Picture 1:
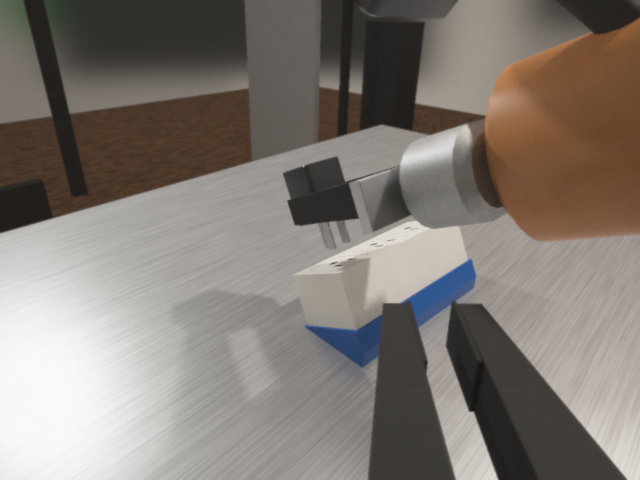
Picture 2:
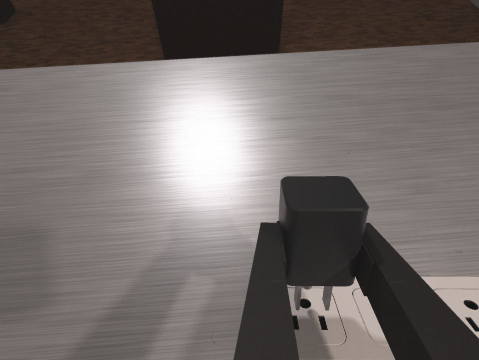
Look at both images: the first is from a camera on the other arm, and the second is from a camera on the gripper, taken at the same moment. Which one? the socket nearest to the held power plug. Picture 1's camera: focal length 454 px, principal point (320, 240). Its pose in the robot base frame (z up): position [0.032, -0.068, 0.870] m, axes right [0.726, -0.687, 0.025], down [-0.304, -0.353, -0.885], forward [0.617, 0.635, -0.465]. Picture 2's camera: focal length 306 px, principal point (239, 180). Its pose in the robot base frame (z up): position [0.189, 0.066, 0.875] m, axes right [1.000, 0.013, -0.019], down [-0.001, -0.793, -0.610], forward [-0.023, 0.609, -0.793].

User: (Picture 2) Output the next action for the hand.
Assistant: It's lined up and straight, so push it straight in.
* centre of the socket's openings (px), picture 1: (339, 262)
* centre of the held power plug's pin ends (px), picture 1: (334, 246)
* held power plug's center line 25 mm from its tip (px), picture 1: (323, 209)
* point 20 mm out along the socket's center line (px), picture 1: (330, 233)
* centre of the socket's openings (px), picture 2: (306, 313)
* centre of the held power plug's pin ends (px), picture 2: (308, 296)
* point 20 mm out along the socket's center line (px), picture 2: (310, 281)
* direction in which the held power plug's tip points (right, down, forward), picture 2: [0.01, 0.90, 0.43]
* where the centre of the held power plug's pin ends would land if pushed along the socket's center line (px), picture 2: (306, 313)
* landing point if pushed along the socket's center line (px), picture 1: (339, 262)
